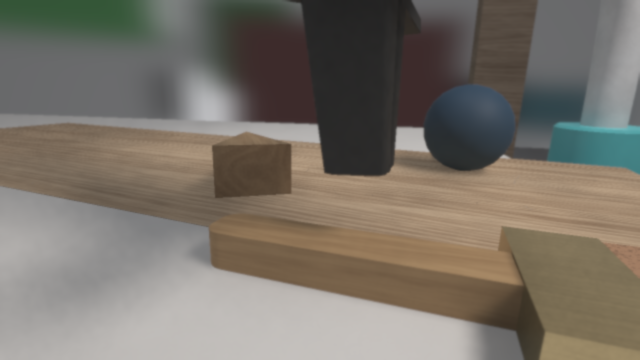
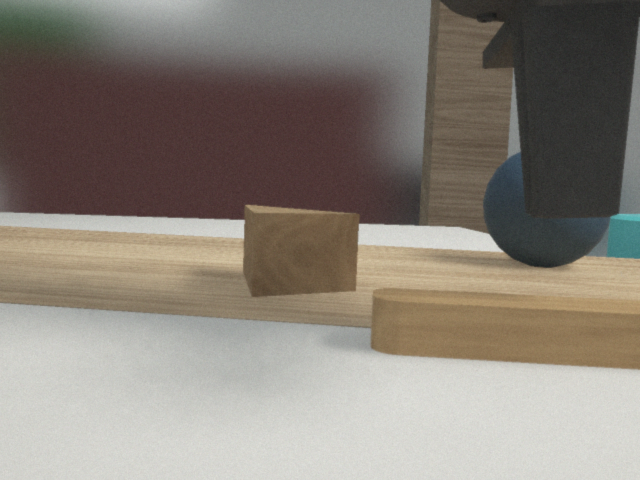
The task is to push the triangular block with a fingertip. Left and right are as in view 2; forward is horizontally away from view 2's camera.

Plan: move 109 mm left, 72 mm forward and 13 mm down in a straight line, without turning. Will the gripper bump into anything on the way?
Yes.
